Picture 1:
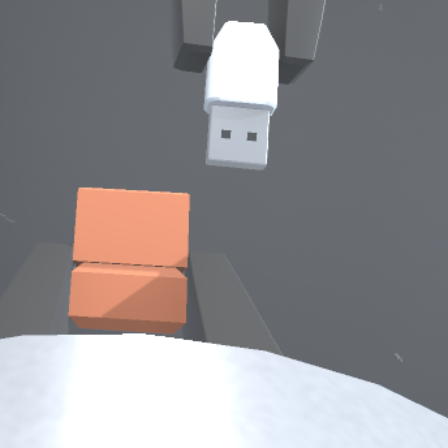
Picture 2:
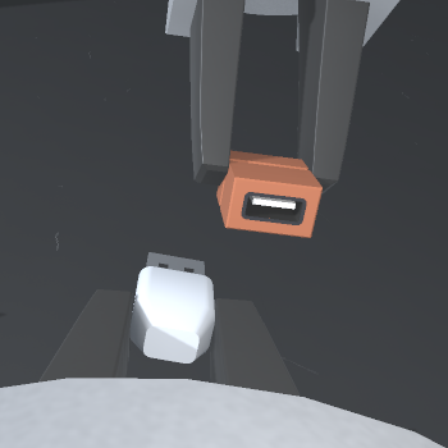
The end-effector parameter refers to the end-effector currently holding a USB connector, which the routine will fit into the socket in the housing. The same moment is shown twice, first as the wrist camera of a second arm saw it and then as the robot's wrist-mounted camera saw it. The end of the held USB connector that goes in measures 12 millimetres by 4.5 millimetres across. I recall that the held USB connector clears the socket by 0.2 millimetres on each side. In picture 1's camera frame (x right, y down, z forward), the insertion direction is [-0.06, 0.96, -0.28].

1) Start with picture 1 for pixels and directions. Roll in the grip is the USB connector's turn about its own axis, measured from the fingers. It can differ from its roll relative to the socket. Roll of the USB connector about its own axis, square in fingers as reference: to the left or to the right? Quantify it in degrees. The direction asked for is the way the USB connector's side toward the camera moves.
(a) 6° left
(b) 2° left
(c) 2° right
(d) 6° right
a
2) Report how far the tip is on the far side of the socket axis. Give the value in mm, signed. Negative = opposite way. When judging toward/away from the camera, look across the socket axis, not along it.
13.7
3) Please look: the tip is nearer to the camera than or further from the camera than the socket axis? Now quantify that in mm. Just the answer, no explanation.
Further, 13.7 mm
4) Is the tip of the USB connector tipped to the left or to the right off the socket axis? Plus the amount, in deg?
Left, 3°
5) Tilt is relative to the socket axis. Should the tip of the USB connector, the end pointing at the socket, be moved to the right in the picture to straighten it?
Yes
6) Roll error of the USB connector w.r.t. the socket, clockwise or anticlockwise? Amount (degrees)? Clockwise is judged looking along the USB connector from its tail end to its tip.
Clockwise, 2°
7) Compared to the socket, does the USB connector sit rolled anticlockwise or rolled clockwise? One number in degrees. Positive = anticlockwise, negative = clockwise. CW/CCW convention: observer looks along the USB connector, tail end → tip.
-2
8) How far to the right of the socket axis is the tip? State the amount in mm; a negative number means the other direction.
19.7
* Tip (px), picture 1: (235, 165)
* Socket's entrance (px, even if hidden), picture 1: (132, 196)
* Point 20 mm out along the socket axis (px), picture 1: (138, 95)
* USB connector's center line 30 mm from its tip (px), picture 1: (244, 32)
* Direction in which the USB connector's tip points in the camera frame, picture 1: [-0.11, 0.95, -0.28]
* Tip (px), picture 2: (174, 265)
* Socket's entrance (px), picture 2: (273, 208)
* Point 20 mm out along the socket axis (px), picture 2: (291, 245)
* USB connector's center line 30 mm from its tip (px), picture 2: (171, 342)
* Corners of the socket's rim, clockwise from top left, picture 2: (248, 195), (303, 202), (298, 222), (244, 215)
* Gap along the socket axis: 10.4 mm
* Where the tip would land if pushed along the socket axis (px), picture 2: (173, 245)
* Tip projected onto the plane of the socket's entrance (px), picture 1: (235, 214)
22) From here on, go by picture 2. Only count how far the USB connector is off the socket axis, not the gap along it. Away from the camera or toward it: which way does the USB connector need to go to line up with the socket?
toward
